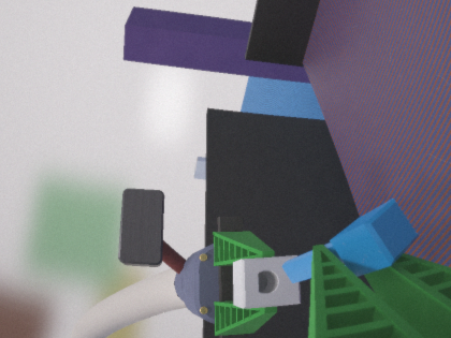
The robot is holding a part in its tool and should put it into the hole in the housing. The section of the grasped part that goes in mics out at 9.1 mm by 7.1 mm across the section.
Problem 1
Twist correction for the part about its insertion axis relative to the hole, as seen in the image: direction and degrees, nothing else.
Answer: clockwise 28°
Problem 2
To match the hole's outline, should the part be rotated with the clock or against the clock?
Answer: with
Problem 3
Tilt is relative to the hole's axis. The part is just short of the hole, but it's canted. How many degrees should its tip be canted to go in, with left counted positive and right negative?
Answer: -11°
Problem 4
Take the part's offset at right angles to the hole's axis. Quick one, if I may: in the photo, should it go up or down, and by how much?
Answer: Down, 3 mm
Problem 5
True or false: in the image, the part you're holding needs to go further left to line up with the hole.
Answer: True
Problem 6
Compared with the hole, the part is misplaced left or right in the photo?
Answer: Right
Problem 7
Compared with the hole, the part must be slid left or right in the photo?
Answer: Left
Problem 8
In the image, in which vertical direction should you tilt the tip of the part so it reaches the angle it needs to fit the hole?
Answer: Up
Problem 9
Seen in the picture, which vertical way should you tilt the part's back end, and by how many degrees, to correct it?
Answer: Down, 6°
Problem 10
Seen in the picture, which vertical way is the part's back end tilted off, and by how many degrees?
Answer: Up, 6°
